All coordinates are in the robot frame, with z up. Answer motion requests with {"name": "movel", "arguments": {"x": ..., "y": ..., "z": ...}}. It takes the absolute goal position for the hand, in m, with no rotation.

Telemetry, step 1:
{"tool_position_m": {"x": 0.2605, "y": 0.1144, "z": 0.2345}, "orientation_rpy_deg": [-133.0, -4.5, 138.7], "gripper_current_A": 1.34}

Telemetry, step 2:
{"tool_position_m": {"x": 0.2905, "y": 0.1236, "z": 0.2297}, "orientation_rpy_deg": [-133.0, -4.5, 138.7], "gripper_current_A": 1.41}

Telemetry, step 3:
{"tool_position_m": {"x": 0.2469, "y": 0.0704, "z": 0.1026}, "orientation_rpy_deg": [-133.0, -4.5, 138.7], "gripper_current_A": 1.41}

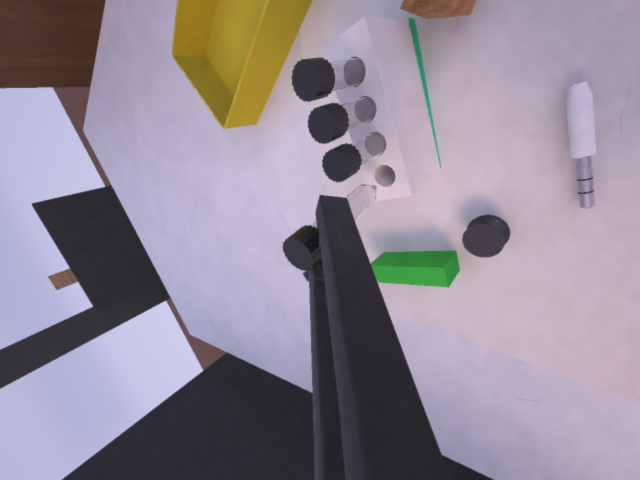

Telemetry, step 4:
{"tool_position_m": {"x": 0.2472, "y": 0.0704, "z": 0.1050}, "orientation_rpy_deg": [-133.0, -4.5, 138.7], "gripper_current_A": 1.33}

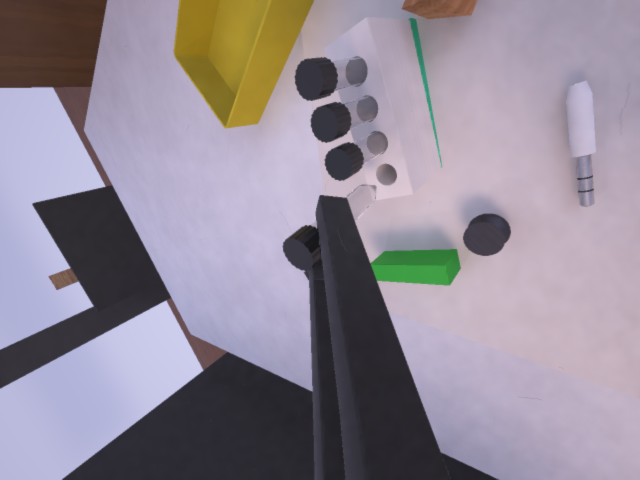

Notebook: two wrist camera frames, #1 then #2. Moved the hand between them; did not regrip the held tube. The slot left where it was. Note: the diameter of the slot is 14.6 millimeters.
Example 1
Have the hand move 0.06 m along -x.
{"name": "movel", "arguments": {"x": 0.1872, "y": 0.0704, "z": 0.1050}}
